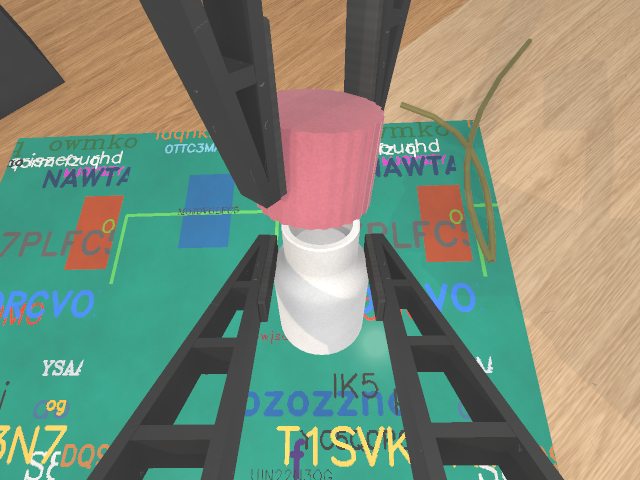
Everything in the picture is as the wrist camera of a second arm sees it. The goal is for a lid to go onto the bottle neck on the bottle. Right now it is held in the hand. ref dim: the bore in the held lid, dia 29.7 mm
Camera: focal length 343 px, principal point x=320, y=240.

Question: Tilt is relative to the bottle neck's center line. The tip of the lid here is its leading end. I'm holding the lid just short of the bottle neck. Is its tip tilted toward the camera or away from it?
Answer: Toward the camera.
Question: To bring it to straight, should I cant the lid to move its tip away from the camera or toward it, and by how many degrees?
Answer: Tip away from the camera, 6.0°
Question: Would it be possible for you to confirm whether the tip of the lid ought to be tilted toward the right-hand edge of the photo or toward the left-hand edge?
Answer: It ought to be tilted toward the right-hand edge.
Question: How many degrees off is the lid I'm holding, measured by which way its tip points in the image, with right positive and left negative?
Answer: -3.6°
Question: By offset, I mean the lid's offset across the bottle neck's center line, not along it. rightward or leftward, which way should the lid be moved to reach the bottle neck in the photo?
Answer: rightward
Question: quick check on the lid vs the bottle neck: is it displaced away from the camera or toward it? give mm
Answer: toward the camera, 7.5 mm
